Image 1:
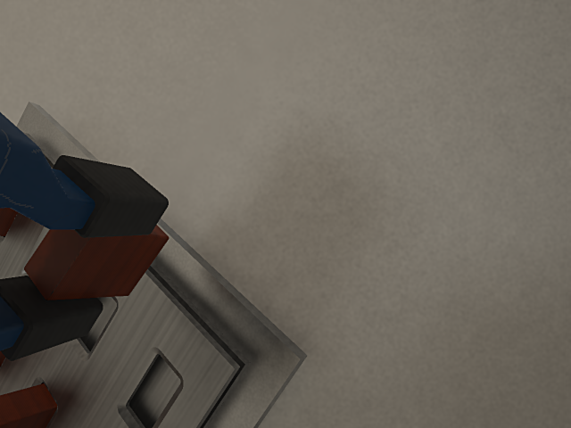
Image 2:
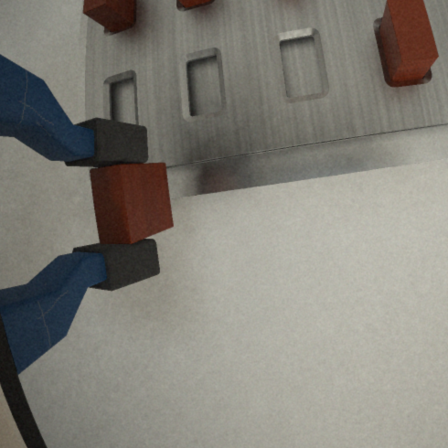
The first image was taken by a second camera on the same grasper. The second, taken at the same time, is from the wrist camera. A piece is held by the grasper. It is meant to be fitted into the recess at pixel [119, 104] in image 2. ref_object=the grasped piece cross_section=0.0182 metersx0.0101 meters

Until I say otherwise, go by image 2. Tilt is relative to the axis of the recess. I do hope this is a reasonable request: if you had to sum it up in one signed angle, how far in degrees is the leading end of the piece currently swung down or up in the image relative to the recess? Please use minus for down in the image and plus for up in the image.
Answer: +5°
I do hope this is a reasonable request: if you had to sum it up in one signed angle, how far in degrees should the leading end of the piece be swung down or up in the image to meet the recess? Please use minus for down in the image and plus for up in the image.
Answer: -5°
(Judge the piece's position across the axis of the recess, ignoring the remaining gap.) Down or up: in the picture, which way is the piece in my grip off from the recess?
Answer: down
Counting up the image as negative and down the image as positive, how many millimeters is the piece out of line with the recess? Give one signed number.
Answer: +25.9 mm
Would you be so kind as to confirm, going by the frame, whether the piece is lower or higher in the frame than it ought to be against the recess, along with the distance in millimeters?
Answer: Lower, 25.9 mm
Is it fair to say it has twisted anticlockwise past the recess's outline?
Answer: No
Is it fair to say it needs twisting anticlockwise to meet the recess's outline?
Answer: Yes
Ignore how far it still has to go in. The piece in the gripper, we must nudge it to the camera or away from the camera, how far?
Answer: Away from the camera, 27.0 mm.
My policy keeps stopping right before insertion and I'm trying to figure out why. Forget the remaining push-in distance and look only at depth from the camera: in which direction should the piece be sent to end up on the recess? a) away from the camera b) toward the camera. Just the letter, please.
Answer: a
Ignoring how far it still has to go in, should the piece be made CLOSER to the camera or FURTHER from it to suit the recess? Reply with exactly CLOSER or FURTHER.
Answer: FURTHER
